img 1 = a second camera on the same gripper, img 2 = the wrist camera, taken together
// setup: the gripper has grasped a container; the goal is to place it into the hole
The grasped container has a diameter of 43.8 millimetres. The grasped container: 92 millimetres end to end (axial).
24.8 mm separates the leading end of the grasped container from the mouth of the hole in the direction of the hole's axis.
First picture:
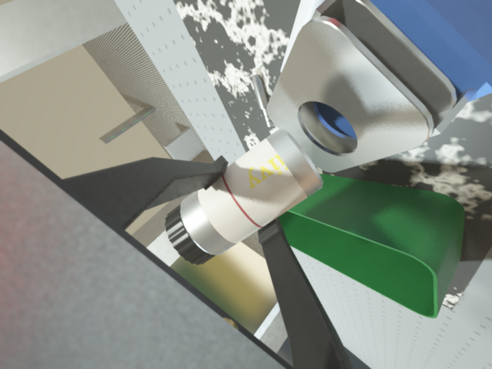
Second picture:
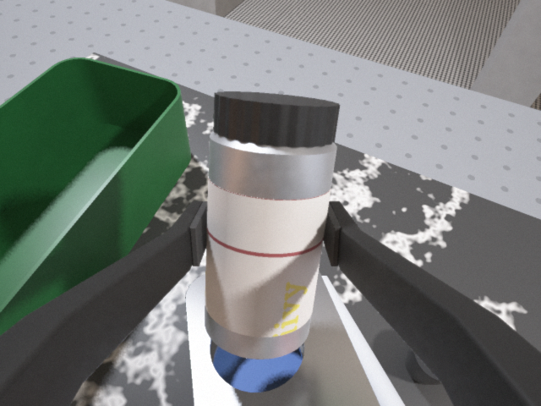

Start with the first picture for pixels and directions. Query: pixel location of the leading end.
(302, 156)

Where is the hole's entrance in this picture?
(324, 130)

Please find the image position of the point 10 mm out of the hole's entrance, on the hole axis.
(314, 141)

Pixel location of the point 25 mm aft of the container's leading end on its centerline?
(268, 179)

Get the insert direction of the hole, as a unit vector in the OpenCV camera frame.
[0.70, -0.70, 0.13]

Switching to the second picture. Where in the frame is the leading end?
(257, 323)

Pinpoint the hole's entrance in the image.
(257, 343)

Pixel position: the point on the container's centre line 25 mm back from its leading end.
(261, 272)

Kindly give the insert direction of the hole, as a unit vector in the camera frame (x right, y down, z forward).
[0.00, 0.77, 0.64]

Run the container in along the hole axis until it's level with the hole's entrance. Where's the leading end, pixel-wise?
(258, 353)

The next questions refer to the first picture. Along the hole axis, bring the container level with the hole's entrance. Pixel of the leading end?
(329, 128)

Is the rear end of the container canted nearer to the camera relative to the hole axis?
no

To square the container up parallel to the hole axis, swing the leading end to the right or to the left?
left

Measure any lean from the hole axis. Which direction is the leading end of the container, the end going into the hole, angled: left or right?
right

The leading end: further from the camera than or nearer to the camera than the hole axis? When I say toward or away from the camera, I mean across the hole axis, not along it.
nearer

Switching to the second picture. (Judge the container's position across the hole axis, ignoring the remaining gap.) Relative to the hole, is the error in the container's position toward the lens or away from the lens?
Toward the lens

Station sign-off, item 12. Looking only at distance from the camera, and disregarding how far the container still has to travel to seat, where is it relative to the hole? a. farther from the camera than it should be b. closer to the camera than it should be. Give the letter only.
b
